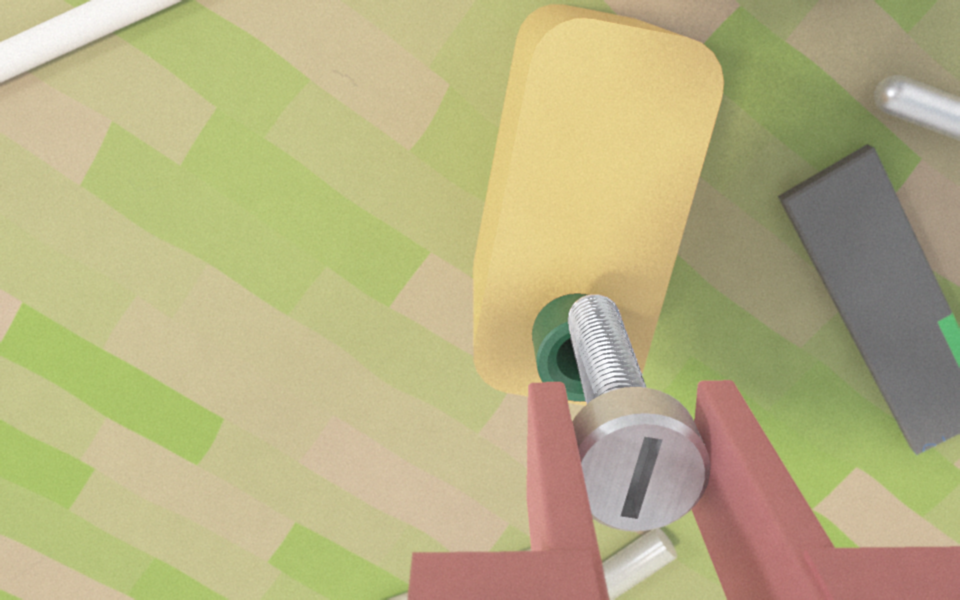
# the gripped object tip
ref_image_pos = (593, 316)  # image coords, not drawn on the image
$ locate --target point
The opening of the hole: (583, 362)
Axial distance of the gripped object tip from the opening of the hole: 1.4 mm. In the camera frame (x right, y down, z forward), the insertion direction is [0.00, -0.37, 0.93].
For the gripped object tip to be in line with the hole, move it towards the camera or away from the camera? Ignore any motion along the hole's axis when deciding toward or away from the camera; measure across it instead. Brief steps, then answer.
Tip at (593, 316), hole at (583, 362)
Gap along the axis ≈ 1.4 mm
Pushed straight in, it lands at (592, 313)
Its miss has a component of 44.7 px towards the camera
Scale that way ≈ 5.73 px/mm
Offset = 44.7 / 5.73 = 7.8 mm
=> Away

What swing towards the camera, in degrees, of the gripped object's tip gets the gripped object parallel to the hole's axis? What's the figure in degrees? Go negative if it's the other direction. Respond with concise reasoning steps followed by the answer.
Tip at (593, 316)
30 mm back along its center line: (623, 418)
If it were straight, that would be at (626, 415)
The difference has a component of 2.3 px away from the camera
At about 7.17 px/mm, that's 2.3 / 7.17 = 0.3 mm
Its tail end leans asin(0.3 / 30) = 1° that way, so its tip points towards the camera
=> -1

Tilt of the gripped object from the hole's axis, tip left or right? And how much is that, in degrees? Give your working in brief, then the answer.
Tip at (593, 316)
30 mm back along its center line: (623, 418)
If it were straight, that would be at (626, 415)
The difference has a component of 3.7 px left
At about 8.34 px/mm, that's 3.7 / 8.34 = 0.4 mm
Its tail end leans asin(0.4 / 30) = 1° that way, so its tip points right
=> 1° right
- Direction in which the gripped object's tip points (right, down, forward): [0.01, -0.39, 0.92]
